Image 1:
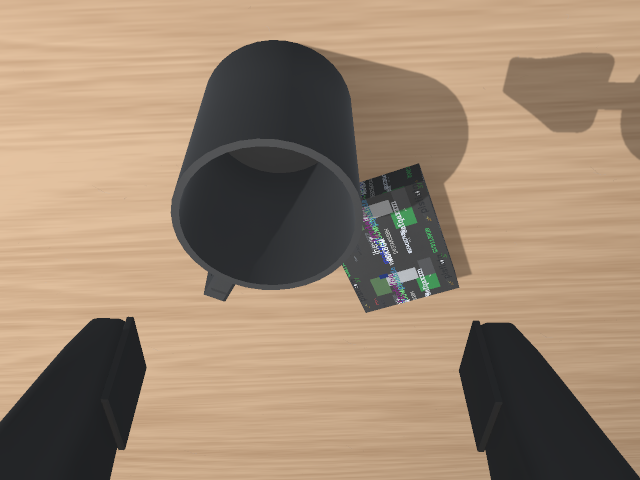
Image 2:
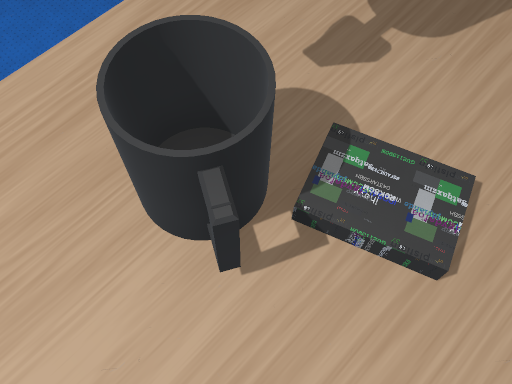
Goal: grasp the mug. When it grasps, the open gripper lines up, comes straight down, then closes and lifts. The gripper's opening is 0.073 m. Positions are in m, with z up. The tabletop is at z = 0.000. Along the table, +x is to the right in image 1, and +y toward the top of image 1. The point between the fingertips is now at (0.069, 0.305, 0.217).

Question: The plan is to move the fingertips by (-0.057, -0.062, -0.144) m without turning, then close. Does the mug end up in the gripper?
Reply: Yes
